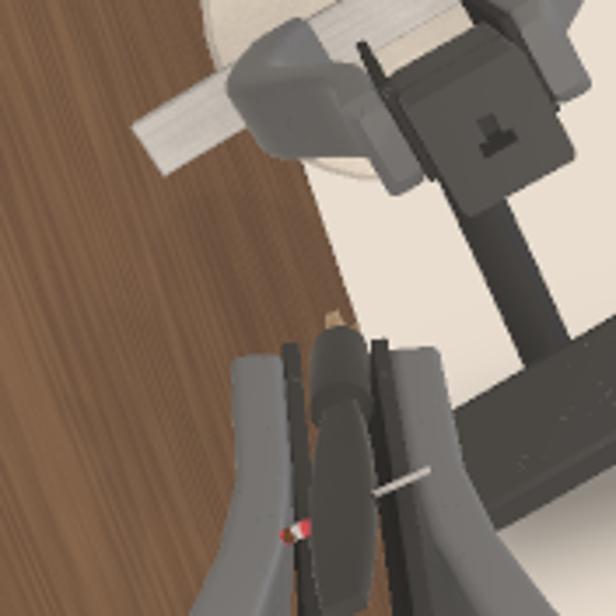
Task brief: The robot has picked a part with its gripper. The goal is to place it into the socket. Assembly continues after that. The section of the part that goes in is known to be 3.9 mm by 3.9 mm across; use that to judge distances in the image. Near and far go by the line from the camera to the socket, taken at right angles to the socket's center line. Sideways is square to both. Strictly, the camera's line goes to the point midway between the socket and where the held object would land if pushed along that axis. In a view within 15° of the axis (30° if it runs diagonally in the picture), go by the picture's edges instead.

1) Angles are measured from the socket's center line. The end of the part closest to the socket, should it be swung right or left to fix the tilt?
It should be swung left.
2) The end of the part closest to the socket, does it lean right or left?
It leans right.
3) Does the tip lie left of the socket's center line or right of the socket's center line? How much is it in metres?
Left, 0.025 m
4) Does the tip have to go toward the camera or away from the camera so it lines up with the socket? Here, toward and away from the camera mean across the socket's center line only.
Toward
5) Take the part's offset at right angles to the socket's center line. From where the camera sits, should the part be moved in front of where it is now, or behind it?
in front
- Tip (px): (338, 325)
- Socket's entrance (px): (493, 133)
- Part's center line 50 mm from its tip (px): (343, 547)
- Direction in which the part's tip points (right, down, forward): [0.04, -0.44, 0.90]
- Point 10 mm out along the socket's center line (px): (509, 153)
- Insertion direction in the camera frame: [0.00, -0.43, 0.90]
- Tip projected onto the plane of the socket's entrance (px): (337, 319)
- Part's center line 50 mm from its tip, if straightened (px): (370, 543)
